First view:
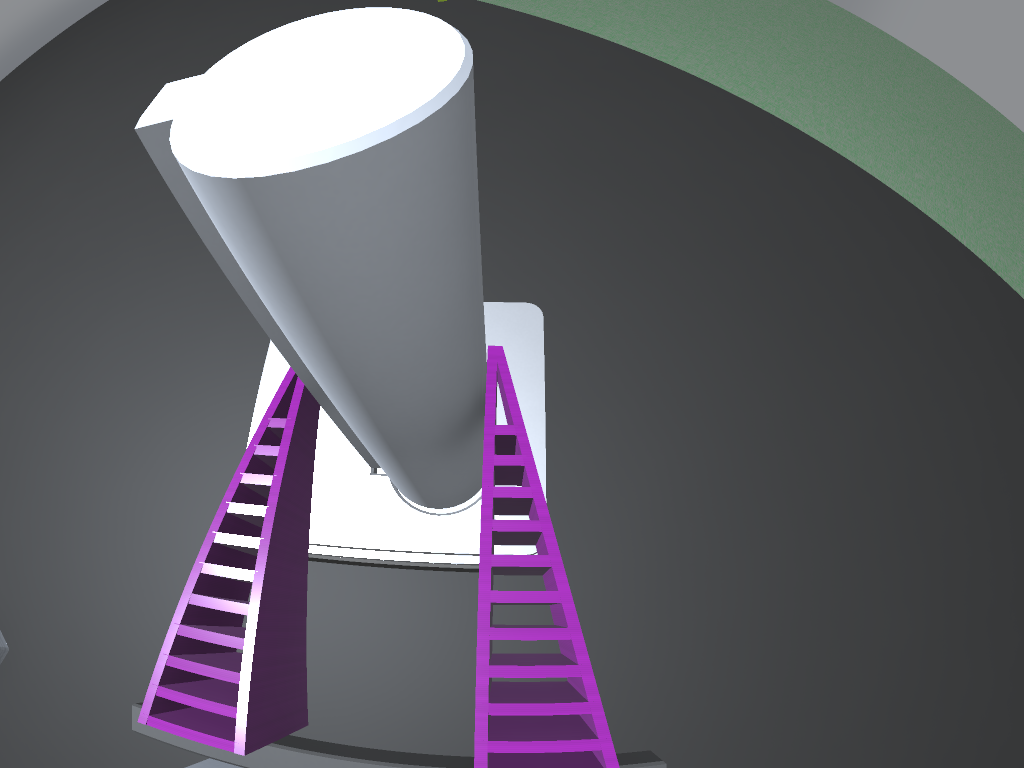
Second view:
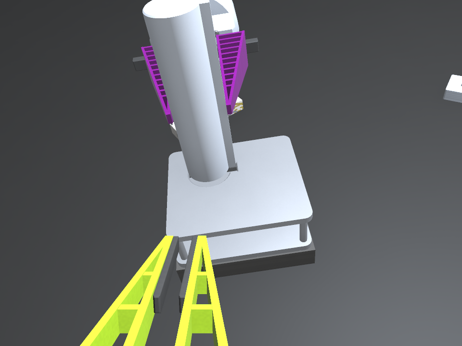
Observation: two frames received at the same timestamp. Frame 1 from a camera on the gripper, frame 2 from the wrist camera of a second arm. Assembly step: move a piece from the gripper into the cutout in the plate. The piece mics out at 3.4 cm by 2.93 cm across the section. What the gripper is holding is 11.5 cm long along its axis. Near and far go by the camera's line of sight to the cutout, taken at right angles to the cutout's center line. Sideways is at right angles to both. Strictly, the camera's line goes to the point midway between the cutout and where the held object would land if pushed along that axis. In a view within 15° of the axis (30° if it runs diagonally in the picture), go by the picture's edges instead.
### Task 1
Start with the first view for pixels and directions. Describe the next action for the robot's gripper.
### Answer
It's lined up and straight, so push it straight in.
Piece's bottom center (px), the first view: (439,458)
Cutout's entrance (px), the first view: (441,461)
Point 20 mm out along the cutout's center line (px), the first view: (432,437)
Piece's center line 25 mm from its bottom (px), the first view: (428,426)
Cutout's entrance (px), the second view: (209,170)
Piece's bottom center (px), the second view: (208,167)
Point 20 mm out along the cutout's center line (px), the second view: (204,149)
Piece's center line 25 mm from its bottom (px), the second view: (202,140)
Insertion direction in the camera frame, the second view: [0.13, 0.71, 0.70]
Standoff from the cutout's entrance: 3.0 mm
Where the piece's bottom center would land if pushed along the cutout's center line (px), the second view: (209,170)
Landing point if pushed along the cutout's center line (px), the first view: (441,461)
